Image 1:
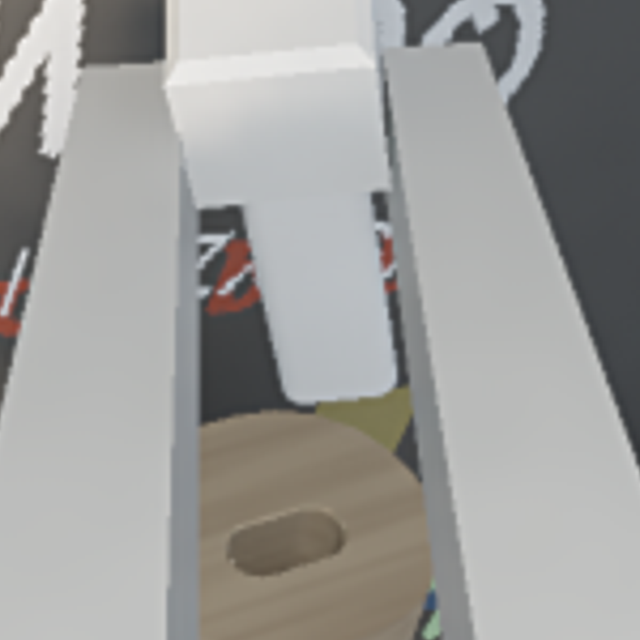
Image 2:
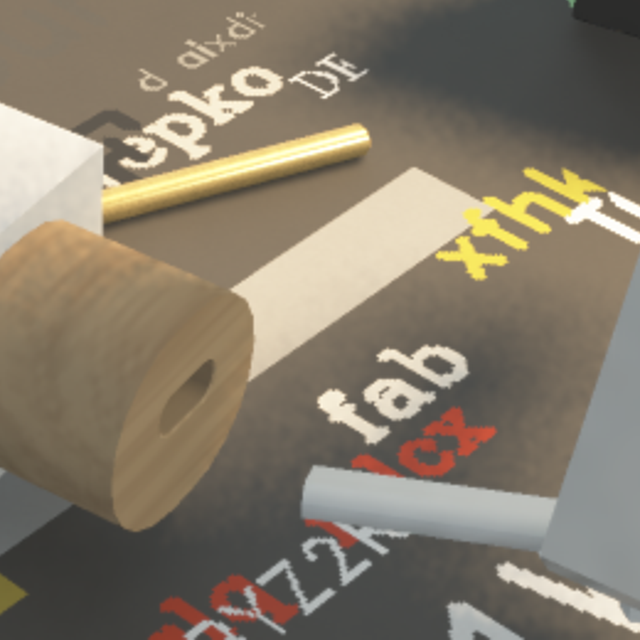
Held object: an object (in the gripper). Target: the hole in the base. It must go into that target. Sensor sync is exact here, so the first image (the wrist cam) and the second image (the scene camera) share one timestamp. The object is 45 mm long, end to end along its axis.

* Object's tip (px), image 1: [339, 378]
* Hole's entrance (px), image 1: [286, 540]
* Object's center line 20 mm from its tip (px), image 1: [311, 228]
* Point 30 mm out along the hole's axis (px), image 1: [362, 274]
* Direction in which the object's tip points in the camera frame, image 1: [0.07, 0.67, 0.74]
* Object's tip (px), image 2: [308, 491]
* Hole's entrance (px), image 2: [187, 398]
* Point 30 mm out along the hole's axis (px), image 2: [450, 517]
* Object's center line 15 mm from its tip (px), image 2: [460, 512]
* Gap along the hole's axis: 15.9 mm
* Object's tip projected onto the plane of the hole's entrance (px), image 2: [173, 429]
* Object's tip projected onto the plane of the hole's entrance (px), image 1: [301, 511]
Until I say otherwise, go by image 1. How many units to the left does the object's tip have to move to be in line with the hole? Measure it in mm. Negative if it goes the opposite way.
0.5
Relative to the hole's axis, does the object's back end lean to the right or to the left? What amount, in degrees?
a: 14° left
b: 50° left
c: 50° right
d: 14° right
a
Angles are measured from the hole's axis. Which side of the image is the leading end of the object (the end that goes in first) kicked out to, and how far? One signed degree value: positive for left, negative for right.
-14°
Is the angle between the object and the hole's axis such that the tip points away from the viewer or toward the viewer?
Away
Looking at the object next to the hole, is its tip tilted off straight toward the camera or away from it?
Its tip is tilted off away from the camera.
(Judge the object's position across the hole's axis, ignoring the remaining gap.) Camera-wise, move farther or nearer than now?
Nearer
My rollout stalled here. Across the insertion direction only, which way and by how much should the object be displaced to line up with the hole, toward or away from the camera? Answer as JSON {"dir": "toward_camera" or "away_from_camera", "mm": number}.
{"dir": "toward_camera", "mm": 3.4}
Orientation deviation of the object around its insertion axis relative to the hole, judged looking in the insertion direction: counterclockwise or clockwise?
clockwise
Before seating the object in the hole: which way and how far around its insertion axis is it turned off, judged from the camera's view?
clockwise 26°
